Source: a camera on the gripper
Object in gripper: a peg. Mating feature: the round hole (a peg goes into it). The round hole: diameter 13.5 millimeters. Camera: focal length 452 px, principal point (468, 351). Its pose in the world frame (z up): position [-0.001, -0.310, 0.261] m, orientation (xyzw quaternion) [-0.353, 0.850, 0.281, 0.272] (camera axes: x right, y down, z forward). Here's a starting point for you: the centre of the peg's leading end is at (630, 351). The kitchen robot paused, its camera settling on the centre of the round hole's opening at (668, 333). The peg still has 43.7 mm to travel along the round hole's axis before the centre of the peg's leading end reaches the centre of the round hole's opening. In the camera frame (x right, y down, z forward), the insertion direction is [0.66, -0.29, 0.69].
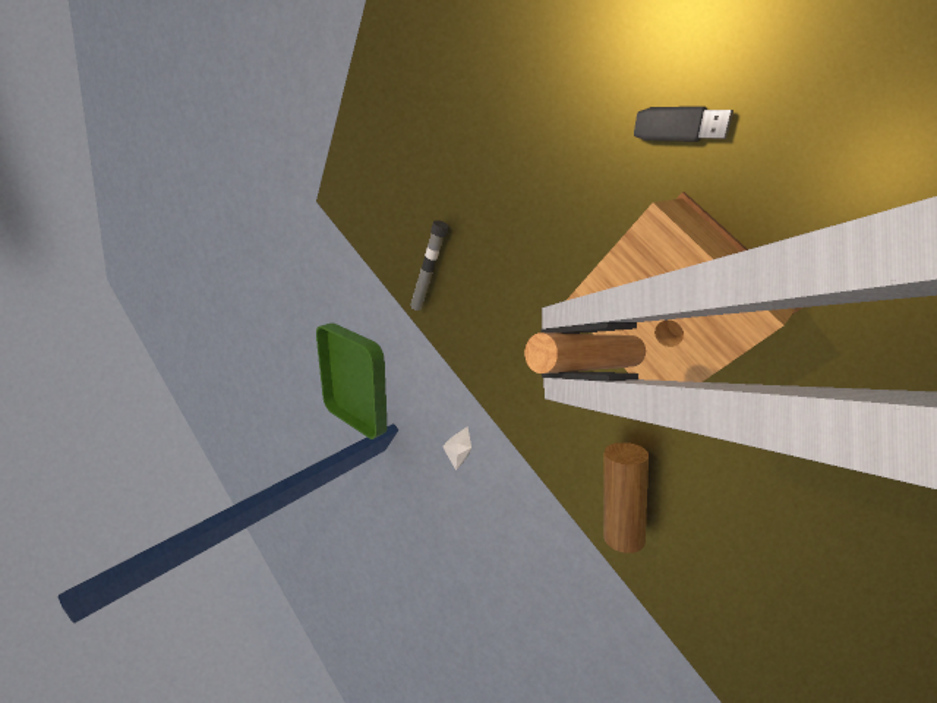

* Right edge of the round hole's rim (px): (683, 336)
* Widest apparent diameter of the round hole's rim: 29 px
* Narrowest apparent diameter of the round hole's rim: 26 px
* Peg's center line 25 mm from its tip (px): (598, 351)
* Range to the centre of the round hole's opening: 23.7 cm
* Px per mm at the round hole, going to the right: 2.2
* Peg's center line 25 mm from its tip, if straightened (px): (603, 370)
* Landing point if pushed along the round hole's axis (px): (668, 325)

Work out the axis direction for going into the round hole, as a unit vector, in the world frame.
[0.00, 0.00, -1.00]

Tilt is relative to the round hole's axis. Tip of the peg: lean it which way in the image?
Left

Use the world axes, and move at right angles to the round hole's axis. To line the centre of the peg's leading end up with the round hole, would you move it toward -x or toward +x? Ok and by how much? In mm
3.2 mm -x

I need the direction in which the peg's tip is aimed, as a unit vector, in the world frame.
[-0.25, 0.12, -0.96]

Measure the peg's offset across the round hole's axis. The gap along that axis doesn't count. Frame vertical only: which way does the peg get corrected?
Toward the bottom

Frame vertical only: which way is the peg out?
Toward the top

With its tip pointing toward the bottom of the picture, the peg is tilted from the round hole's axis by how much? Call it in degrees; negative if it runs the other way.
14

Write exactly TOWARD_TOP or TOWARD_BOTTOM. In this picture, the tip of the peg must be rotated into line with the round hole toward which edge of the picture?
TOWARD_TOP
